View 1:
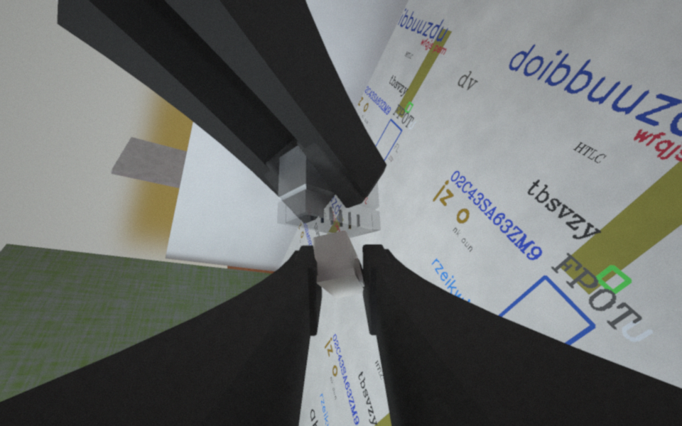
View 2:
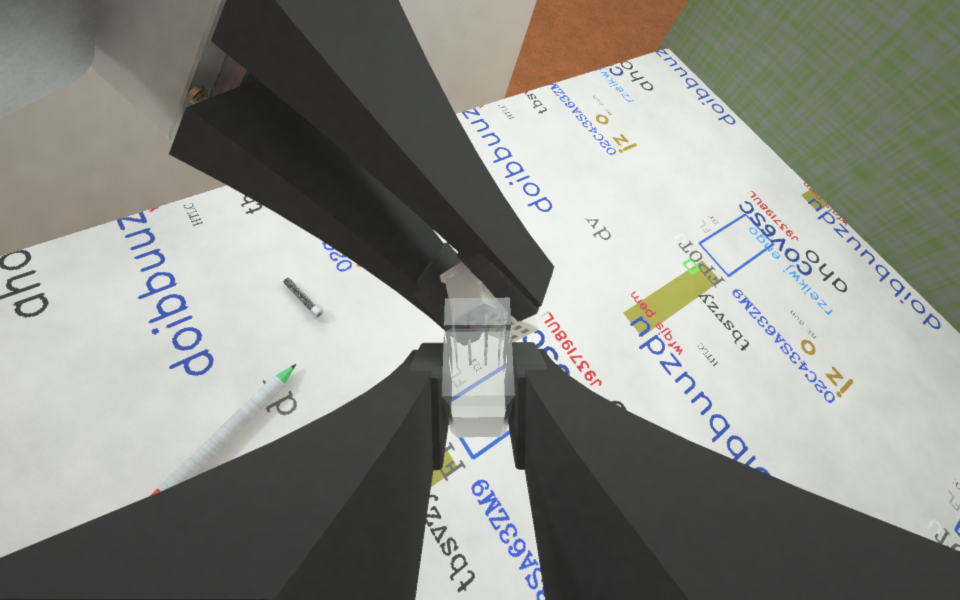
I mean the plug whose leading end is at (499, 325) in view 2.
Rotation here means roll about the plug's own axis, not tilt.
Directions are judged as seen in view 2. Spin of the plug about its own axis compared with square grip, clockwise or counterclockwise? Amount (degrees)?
Clockwise, 10°
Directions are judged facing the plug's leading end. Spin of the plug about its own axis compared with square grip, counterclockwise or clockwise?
Clockwise
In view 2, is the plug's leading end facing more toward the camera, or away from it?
Toward
